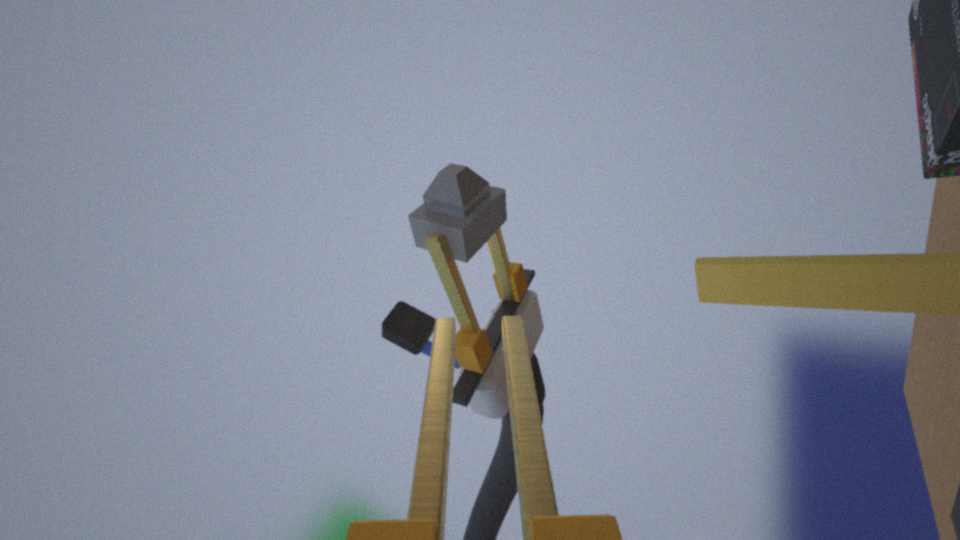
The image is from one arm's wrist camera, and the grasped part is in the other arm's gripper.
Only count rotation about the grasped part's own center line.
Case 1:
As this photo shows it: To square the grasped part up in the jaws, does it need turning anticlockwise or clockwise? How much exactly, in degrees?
6 deg anticlockwise
